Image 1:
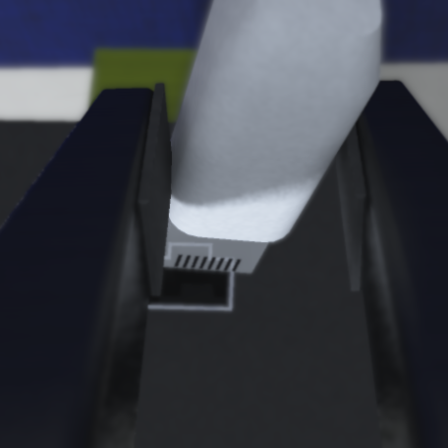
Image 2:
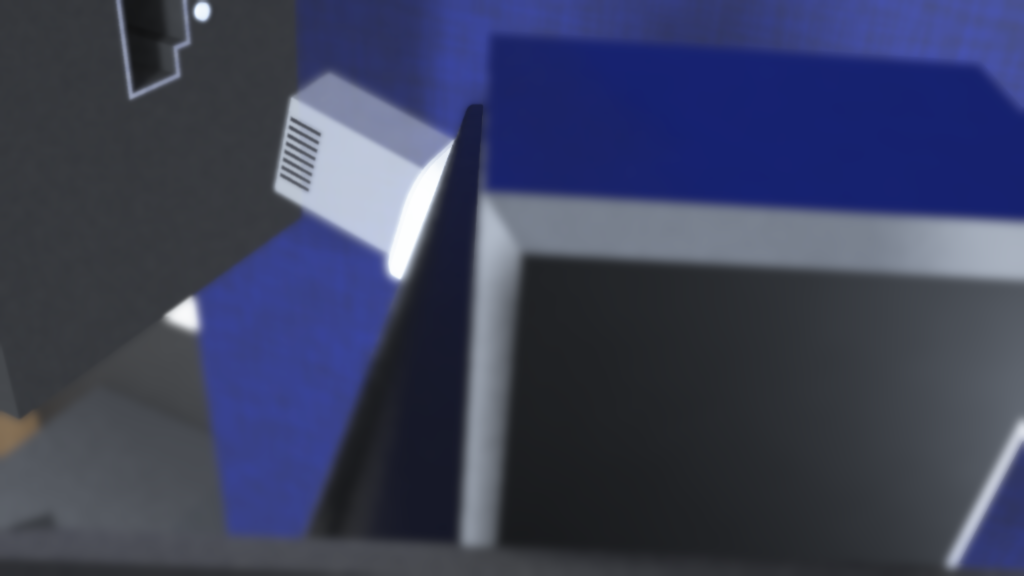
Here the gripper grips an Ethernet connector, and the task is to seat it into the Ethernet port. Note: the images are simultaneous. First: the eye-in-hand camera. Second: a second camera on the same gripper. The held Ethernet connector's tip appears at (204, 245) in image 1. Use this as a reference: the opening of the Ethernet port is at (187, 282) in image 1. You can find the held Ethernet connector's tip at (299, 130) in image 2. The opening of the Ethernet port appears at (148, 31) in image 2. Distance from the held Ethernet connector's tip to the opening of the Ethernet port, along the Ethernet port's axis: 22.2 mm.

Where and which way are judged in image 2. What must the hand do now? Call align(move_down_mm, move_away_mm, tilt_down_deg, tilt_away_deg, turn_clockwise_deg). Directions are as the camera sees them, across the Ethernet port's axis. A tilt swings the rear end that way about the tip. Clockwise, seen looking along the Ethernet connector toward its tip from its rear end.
align(-5.5, 1.4, -12, -9, 3)
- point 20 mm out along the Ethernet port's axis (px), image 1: (174, 223)
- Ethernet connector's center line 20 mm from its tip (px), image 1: (239, 164)
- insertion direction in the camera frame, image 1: [0.03, 0.47, 0.88]
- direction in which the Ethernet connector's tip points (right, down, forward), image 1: [-0.22, 0.48, 0.85]
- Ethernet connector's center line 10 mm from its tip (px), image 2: (383, 177)
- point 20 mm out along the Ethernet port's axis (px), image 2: (302, 75)
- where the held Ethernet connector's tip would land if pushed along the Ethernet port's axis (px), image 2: (127, 78)
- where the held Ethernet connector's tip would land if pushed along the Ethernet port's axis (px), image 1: (214, 309)

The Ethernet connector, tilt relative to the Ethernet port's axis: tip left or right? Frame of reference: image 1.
left

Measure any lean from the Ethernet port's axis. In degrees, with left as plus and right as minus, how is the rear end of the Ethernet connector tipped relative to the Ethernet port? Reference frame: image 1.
-15°
